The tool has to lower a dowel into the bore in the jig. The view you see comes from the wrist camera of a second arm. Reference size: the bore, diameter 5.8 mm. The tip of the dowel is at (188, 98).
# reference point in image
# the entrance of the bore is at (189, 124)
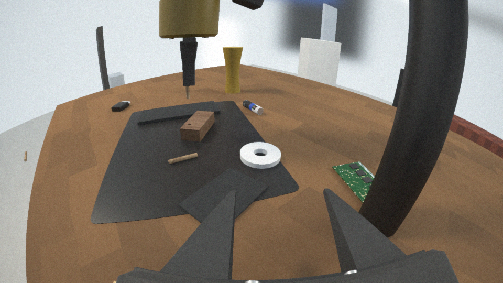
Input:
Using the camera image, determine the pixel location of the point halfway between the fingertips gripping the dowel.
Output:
(188, 83)

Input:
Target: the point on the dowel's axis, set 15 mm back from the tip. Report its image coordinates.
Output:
(187, 87)

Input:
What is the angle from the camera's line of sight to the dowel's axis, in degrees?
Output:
72°

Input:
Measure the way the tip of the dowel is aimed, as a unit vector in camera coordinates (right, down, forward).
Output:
[-0.04, 0.86, 0.50]

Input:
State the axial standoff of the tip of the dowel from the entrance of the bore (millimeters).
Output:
39.3 mm

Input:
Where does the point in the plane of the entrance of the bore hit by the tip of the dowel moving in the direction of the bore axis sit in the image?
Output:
(190, 124)
